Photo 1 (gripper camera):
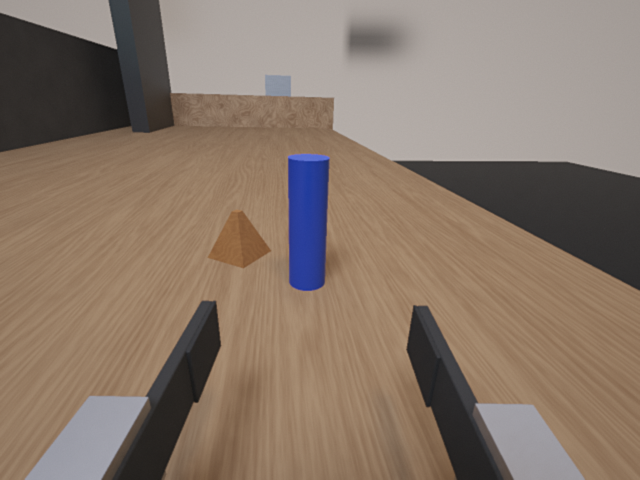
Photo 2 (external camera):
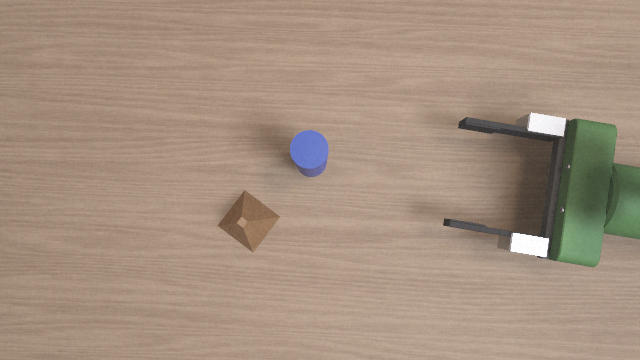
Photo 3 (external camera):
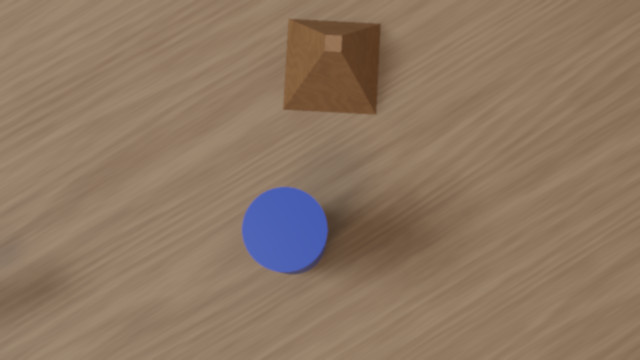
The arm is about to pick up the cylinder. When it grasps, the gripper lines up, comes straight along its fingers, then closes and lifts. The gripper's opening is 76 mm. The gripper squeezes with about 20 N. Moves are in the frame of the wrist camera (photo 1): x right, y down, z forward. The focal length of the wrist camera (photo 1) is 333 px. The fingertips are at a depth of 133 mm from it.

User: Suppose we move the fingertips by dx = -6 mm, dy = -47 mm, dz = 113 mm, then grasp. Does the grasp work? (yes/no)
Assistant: yes

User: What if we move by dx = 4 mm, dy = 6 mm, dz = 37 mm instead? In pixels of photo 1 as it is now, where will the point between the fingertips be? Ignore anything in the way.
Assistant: (324, 319)

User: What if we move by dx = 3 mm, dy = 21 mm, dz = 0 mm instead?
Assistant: (322, 377)

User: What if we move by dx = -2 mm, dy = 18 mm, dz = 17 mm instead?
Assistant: (310, 356)

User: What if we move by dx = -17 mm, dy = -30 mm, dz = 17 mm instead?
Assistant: (277, 250)

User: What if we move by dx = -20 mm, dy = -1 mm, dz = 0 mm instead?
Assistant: (265, 324)

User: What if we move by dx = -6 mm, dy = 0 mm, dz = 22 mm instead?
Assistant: (301, 313)

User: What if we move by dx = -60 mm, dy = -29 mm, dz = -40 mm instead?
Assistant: (95, 258)

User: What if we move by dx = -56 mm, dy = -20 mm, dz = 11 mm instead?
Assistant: (185, 271)
